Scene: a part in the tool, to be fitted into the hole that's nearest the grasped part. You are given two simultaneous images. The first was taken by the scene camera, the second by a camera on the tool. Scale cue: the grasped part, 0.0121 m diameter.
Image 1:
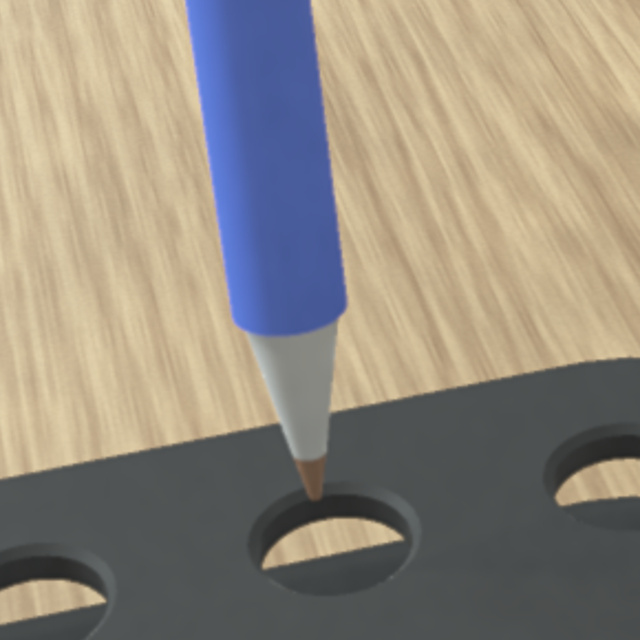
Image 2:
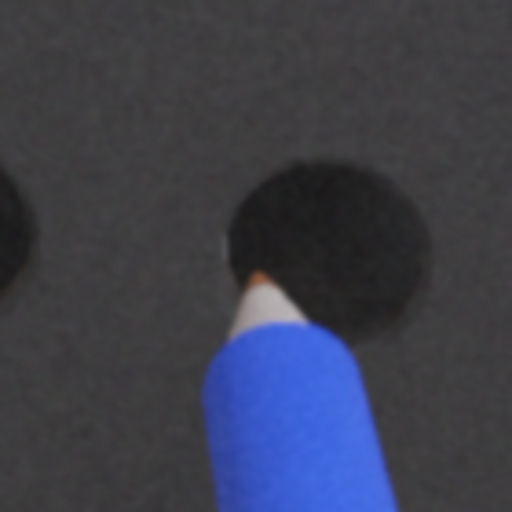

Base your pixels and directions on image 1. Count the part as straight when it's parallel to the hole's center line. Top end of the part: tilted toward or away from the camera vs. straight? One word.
away
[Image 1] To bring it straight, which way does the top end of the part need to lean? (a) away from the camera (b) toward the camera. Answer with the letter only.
b
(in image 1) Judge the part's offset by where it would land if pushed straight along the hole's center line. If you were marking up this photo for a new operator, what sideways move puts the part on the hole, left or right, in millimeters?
Right, 1.5 mm
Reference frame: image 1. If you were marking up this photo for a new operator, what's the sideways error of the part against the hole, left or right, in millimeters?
Left, 1.5 mm
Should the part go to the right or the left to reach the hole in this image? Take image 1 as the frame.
The right
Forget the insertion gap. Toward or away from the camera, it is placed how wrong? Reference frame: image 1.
Too much toward the camera
